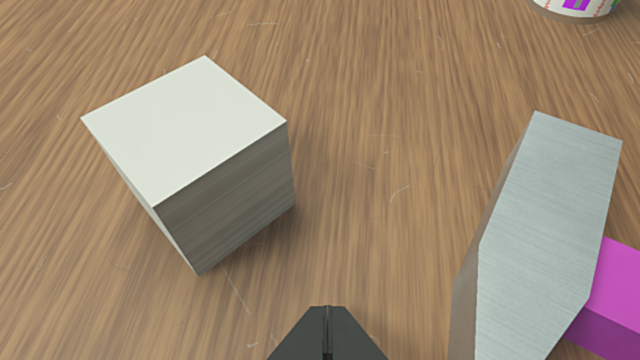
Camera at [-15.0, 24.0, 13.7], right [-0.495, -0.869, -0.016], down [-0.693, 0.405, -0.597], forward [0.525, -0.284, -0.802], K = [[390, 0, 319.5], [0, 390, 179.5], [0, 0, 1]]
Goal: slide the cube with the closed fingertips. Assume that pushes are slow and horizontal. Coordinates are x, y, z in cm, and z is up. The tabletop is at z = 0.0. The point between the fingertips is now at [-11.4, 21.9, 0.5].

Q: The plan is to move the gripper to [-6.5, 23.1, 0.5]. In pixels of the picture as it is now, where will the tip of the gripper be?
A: [238, 219]

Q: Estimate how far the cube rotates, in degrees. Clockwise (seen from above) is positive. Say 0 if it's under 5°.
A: 0

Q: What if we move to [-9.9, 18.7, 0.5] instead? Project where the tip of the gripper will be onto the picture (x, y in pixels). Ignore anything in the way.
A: [380, 234]

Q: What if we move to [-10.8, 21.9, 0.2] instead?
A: [319, 300]

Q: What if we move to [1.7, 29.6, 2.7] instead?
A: [4, 112]
